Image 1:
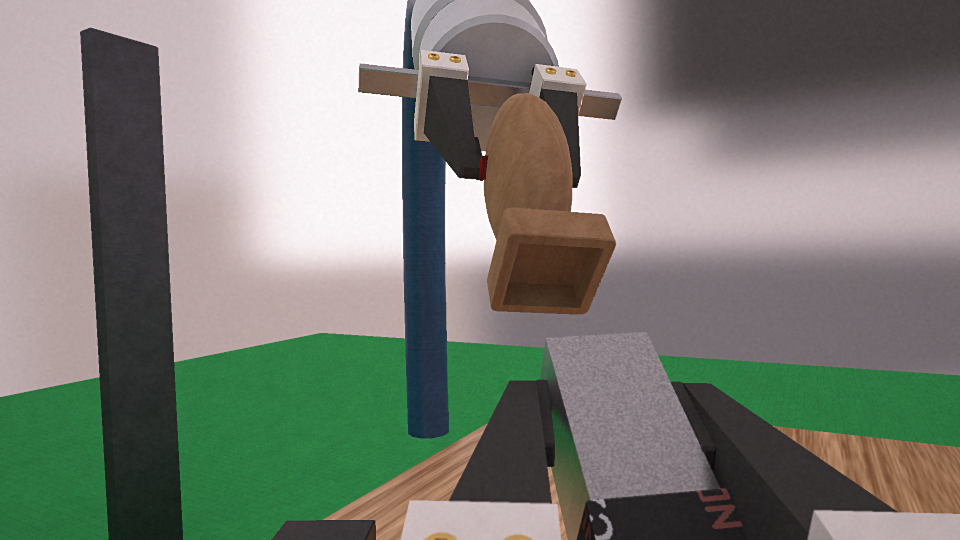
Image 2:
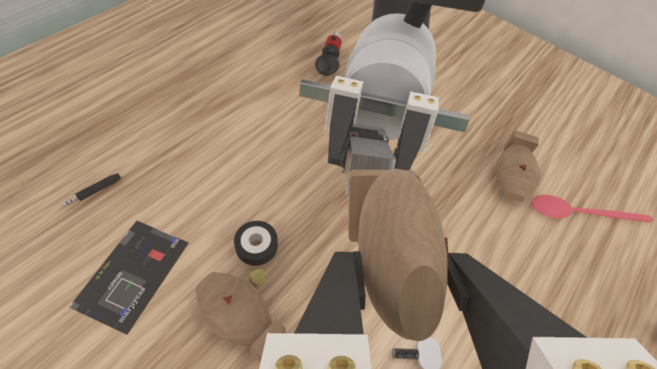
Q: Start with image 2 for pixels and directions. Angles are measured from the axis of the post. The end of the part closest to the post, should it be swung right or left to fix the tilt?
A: It should be swung right.

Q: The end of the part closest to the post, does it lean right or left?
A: It leans left.

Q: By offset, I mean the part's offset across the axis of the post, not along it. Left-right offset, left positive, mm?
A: -1.8 mm

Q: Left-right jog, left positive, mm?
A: 1.8 mm

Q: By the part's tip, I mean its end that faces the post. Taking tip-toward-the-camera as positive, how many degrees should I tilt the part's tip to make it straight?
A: 5 degrees

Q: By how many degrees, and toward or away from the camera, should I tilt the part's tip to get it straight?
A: 5 degrees, toward the camera.

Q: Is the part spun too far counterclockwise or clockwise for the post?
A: Counterclockwise
